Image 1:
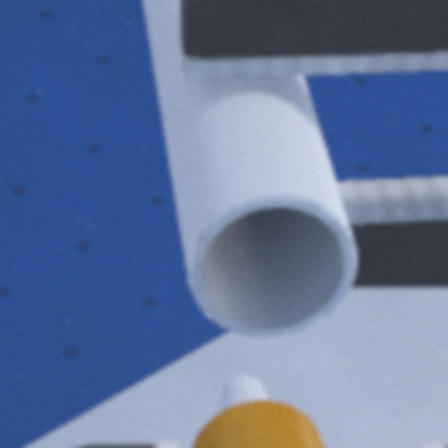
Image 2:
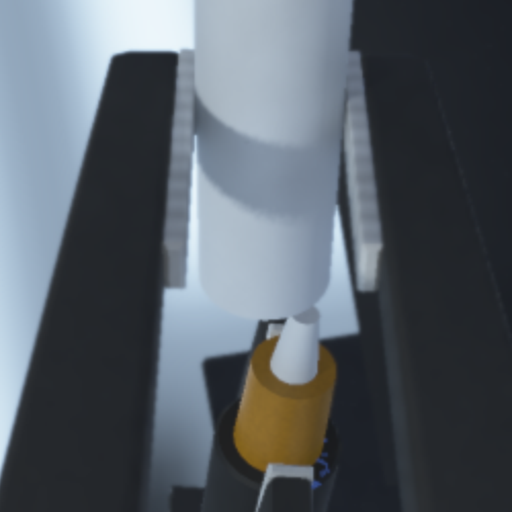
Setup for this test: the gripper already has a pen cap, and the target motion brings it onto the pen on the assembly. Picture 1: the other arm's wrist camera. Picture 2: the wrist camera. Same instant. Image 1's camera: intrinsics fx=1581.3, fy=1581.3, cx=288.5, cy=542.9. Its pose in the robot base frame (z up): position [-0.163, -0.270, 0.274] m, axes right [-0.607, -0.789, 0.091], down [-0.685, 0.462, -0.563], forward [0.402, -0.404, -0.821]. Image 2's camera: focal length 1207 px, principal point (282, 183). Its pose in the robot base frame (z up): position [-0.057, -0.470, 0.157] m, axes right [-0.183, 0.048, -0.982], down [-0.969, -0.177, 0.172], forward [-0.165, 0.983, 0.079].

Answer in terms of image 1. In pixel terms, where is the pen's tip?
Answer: (242, 394)
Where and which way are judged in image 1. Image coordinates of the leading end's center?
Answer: (273, 270)
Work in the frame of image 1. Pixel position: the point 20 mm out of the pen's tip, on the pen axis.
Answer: (216, 283)
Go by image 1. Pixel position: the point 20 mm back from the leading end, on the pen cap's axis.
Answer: (246, 155)
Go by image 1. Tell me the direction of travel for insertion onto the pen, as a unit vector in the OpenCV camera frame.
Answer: [0.15, 0.60, -0.78]
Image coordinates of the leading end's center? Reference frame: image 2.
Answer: (264, 273)
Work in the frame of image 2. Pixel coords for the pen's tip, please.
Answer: (305, 313)
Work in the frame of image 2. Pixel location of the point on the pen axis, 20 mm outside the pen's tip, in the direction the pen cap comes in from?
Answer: (332, 189)
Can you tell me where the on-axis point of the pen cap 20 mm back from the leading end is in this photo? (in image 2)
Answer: (268, 134)
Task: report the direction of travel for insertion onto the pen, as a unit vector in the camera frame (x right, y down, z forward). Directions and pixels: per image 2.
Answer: [-0.14, 0.76, 0.63]
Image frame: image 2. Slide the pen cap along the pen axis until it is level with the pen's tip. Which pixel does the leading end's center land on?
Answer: (253, 333)
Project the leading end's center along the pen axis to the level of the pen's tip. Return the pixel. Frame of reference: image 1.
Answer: (290, 326)
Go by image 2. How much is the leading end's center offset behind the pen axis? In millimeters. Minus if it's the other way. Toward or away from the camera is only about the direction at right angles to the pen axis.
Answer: -5
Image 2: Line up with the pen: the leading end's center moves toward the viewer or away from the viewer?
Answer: Away
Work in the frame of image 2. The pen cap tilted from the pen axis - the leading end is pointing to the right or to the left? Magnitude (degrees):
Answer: 6.0° right
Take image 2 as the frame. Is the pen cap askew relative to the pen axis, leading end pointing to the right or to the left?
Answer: Right
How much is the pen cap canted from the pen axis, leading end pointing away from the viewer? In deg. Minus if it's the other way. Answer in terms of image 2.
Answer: 1.4
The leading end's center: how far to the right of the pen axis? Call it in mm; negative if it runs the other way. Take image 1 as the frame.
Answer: 5
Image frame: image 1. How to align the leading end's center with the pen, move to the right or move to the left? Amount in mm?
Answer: 5 mm left
